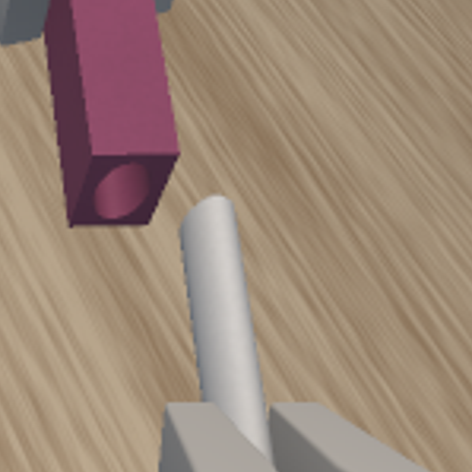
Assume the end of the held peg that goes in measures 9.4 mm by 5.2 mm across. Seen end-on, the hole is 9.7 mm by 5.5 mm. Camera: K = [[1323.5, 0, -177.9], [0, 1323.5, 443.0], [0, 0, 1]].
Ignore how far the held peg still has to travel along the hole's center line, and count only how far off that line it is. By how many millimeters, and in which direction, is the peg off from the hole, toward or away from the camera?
8 mm away from the camera
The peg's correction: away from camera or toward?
Toward the camera.
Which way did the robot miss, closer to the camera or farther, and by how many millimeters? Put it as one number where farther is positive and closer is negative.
+8 mm
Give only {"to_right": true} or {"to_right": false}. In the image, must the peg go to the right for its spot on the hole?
{"to_right": false}
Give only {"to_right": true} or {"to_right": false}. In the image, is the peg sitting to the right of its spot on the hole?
{"to_right": true}
